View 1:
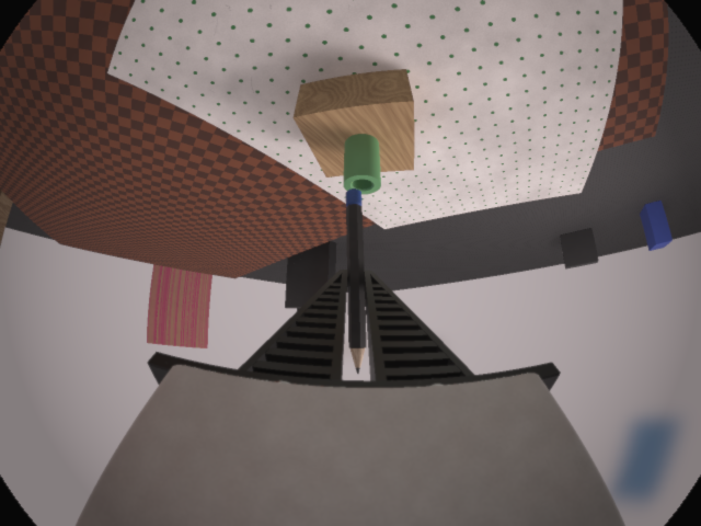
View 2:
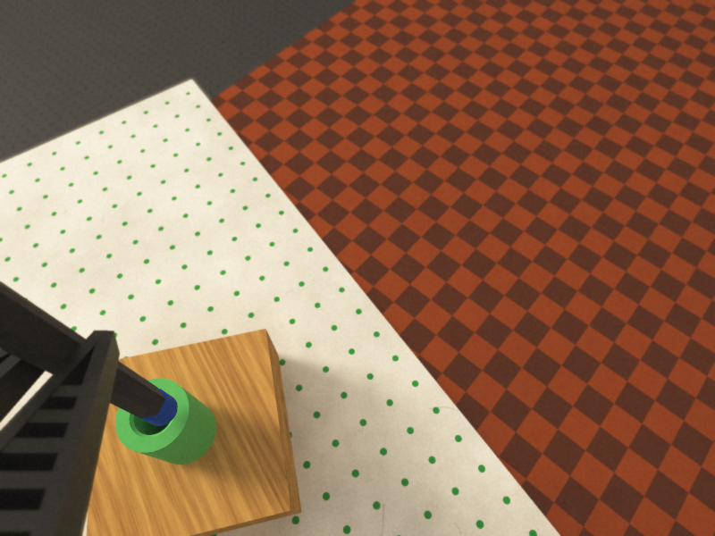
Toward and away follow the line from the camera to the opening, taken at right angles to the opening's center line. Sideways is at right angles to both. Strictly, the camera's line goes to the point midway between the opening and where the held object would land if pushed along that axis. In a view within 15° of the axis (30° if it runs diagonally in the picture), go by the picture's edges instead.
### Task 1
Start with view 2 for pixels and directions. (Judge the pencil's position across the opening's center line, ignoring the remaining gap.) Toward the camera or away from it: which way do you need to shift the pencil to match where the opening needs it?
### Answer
Away
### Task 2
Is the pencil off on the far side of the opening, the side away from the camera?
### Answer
No
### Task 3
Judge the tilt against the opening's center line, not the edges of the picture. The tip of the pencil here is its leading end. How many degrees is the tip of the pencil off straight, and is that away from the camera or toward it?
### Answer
2°, toward the camera
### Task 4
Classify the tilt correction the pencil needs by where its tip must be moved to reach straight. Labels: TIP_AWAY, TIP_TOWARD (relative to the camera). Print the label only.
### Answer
TIP_AWAY
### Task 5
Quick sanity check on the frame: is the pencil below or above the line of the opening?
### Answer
Above
